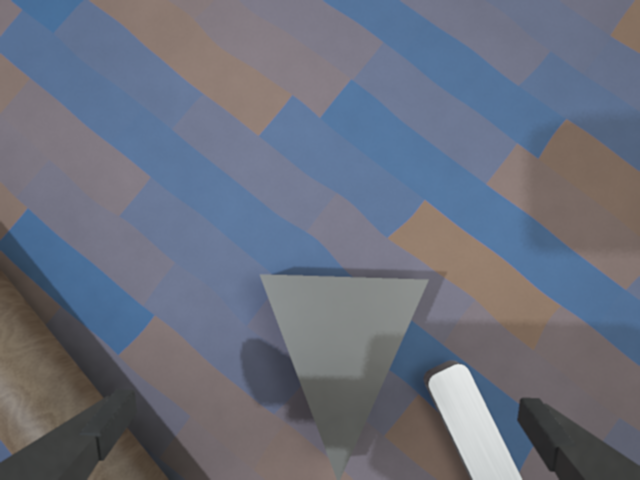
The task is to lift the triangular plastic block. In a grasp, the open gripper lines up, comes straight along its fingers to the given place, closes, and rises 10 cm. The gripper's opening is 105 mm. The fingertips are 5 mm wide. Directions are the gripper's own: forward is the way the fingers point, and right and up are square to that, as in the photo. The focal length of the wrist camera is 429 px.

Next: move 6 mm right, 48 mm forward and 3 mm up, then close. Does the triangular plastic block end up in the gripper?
Yes

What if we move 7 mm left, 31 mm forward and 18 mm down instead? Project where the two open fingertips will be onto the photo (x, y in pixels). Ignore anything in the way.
(159, 392) and (453, 398)

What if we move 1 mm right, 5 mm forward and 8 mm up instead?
(143, 367) and (515, 374)
